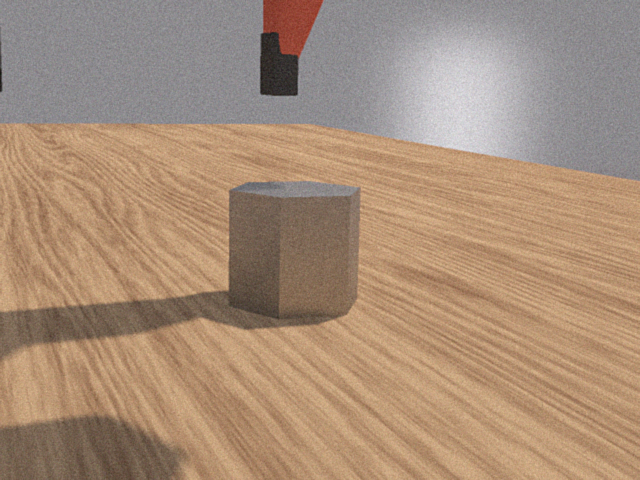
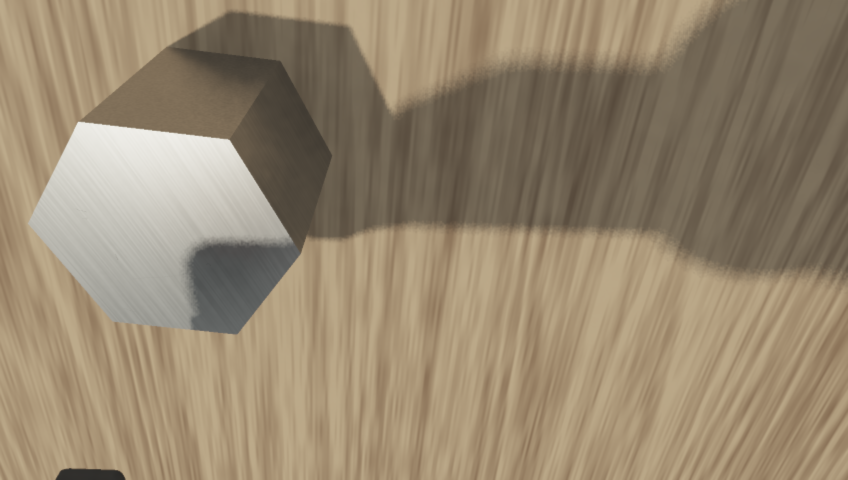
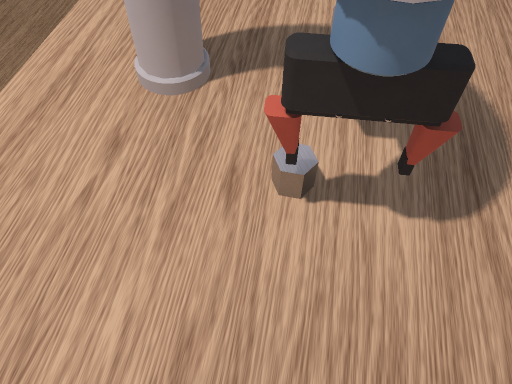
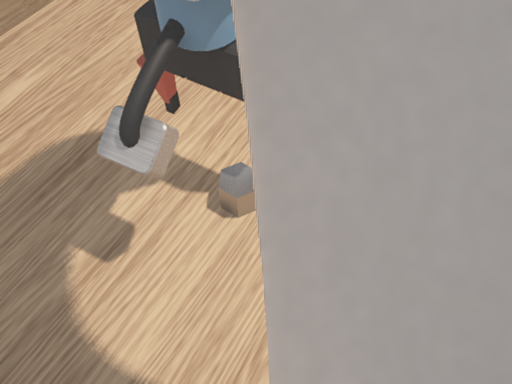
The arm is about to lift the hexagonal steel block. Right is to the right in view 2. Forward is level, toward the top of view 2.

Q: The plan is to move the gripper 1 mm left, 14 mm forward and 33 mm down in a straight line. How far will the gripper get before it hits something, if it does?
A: About 31 mm
